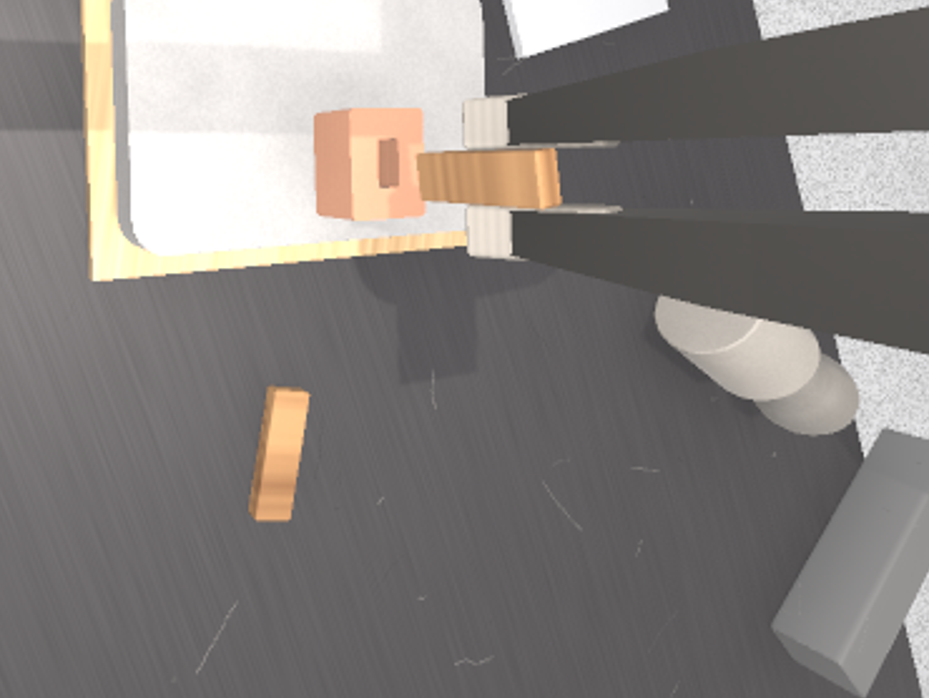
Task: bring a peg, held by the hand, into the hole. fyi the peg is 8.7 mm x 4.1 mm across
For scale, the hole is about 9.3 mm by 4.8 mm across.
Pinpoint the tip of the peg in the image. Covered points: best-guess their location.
(425, 176)

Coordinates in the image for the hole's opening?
(388, 163)

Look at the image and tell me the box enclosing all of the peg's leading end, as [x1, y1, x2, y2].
[416, 154, 435, 198]

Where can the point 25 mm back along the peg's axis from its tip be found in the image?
(536, 178)

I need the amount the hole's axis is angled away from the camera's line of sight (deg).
36°

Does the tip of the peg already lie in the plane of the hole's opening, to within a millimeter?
No

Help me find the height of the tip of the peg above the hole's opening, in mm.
6.6 mm

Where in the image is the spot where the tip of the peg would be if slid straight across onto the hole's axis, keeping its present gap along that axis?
(410, 163)

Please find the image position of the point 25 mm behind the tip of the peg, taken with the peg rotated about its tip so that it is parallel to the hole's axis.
(536, 178)

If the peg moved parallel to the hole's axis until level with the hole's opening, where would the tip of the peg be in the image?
(402, 175)

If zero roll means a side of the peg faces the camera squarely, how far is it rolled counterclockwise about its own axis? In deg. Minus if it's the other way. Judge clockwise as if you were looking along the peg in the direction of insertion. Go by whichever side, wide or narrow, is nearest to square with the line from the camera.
+9

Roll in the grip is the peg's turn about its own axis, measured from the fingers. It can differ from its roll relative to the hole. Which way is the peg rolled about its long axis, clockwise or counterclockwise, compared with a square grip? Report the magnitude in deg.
Counterclockwise, 6°

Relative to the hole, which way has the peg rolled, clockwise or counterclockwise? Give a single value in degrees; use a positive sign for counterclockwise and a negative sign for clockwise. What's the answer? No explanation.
+6

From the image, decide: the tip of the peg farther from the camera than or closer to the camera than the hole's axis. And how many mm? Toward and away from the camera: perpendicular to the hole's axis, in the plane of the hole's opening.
Farther, 3.3 mm
